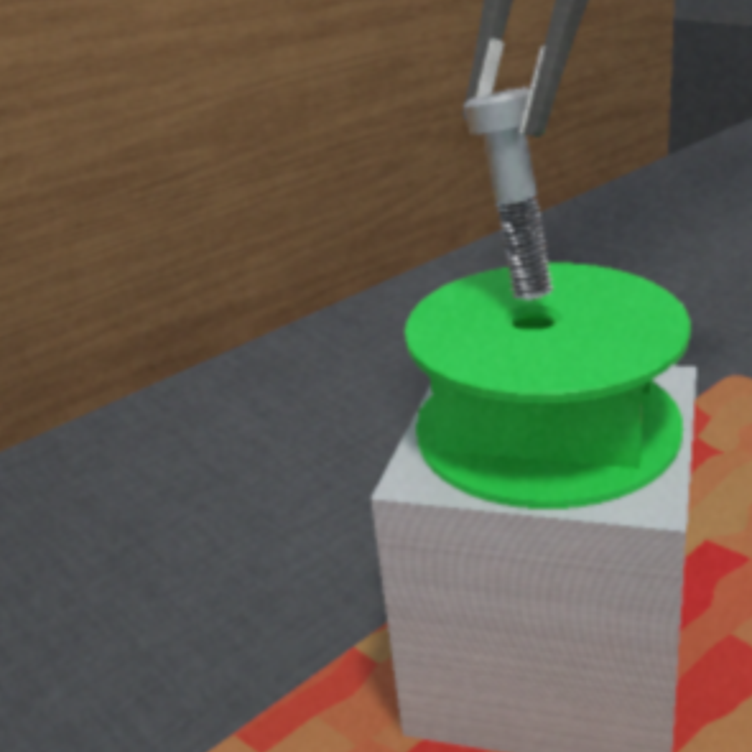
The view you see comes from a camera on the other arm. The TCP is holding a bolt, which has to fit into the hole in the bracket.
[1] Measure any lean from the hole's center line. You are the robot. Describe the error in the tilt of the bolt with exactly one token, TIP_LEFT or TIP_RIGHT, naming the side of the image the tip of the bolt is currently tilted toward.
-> TIP_RIGHT

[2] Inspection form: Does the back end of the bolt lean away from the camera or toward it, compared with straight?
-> The back end leans 9.7° away from the camera.

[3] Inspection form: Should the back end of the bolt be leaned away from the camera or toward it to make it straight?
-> The back end should be leaned 9.7° toward the camera.
